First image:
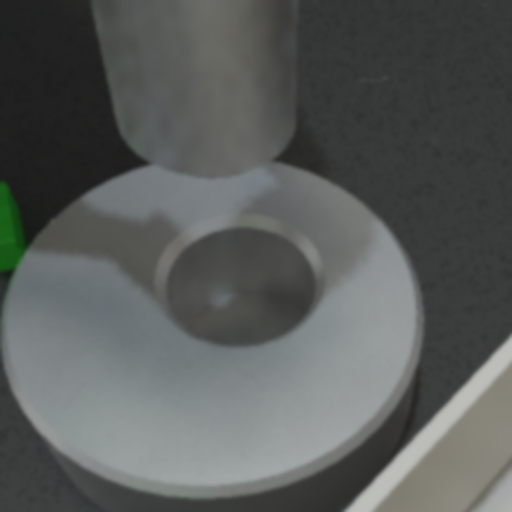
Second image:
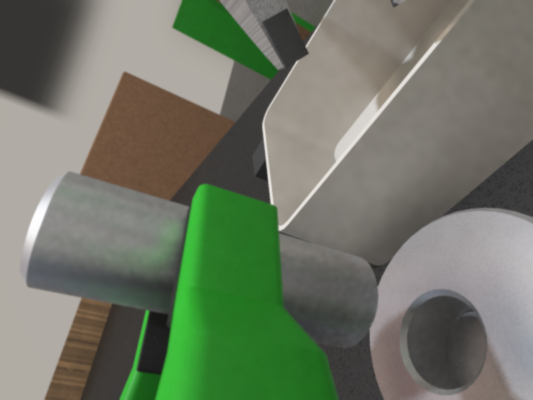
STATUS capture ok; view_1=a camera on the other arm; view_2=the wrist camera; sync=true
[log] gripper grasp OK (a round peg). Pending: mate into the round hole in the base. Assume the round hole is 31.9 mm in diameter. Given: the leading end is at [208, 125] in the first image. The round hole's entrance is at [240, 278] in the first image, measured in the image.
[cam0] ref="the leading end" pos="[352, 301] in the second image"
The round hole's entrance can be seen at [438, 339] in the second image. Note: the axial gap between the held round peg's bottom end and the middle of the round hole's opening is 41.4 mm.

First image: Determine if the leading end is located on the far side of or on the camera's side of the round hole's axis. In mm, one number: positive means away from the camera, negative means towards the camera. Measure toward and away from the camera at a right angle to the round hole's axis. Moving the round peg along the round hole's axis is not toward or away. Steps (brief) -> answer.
The first image: leading end at [208, 125], round hole at [240, 278]
The second image: leading end at [352, 301], round hole at [438, 339]
Let g be the gap along the axis, d the offset away from the first image's camera, and s the offset to the right in the first image
s ≈ -1.4 mm
In the first image it looks 23.8 mm out along the axis: 0.65 g + 0.76 d = 23.8
In the second image it looks -4.1 mm across the axis (down is positive): 1.0 d - 0.01 s = -4.1
Solving: g = 41.4 mm, d = -4.1 mm
So: -4.1
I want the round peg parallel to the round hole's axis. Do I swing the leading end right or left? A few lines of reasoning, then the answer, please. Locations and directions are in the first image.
Leading end at [208, 125]
10 mm back along its center line: [202, 66]
If it were straight, that would be at [199, 68]
The difference has a component of 3.7 px right
At about 6.76 px/mm, that's 3.7 / 6.76 = 0.5 mm
Its back end leans asin(0.5 / 10) = 3° that way, so its leading end points left
So: right
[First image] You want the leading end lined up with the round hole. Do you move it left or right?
right
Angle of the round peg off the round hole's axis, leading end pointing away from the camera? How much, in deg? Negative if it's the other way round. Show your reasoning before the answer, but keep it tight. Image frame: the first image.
Leading end at [208, 125]
10 mm back along its center line: [202, 66]
If it were straight, that would be at [199, 68]
The difference has a component of 1.6 px away from the camera
At about 4.63 px/mm, that's 1.6 / 4.63 = 0.3 mm
Its back end leans asin(0.3 / 10) = 2° that way, so its leading end points towards the camera
So: -2
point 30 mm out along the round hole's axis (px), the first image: [223, 163]
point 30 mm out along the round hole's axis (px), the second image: [374, 321]
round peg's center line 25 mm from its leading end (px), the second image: [281, 284]
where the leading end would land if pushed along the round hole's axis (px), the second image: [443, 328]
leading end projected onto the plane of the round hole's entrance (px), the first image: [236, 294]
